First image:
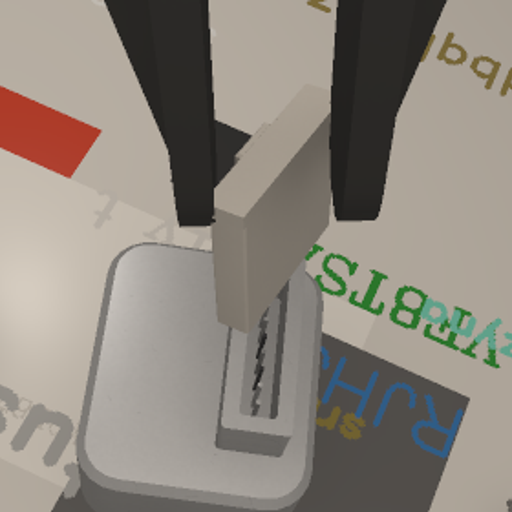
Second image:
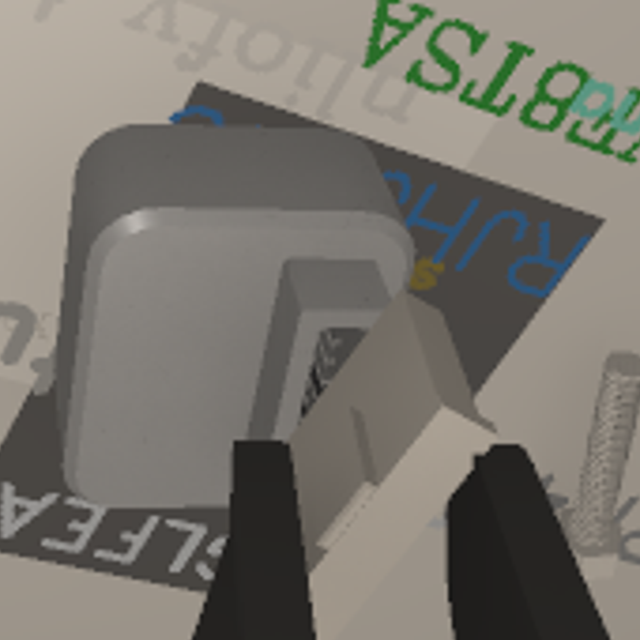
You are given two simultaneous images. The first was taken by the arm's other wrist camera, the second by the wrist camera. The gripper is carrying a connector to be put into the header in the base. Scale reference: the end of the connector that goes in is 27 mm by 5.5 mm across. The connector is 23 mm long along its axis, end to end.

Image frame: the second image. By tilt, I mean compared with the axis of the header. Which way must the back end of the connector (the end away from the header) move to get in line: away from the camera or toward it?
Away from the camera

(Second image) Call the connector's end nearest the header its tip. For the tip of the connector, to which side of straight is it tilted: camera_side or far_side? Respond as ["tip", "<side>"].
["tip", "far_side"]

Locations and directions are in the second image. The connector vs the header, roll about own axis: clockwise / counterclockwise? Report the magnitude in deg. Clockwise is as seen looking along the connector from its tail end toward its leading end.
Clockwise, 25 degrees

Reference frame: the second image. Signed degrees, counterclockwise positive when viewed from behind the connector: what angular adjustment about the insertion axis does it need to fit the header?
+25

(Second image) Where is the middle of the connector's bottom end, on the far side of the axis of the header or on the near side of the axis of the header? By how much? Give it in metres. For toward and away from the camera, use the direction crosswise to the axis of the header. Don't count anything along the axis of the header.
Near side, 0.0083 m

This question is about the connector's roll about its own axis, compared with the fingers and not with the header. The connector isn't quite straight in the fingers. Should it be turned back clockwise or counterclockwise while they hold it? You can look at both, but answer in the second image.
It should be turned back counterclockwise, 31 degrees.

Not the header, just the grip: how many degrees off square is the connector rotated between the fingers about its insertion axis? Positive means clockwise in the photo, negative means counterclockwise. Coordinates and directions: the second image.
31°
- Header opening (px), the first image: (265, 338)
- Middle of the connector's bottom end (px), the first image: (275, 271)
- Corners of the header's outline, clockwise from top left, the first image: (255, 263), (290, 268), (277, 419), (238, 414)
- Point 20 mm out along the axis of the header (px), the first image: (288, 268)
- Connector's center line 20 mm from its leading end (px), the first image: (276, 166)
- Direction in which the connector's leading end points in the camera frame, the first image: [0.04, 0.56, 0.83]
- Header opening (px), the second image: (323, 420)
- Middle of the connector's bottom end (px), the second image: (349, 395)
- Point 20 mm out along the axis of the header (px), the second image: (369, 563)
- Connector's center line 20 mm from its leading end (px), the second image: (374, 512)
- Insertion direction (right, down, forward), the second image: [-0.14, -0.52, 0.84]
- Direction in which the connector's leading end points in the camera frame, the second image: [0.01, -0.34, 0.94]
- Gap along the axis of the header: 0.0054 m
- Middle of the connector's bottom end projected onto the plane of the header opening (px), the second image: (337, 360)
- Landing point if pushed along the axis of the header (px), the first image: (269, 289)
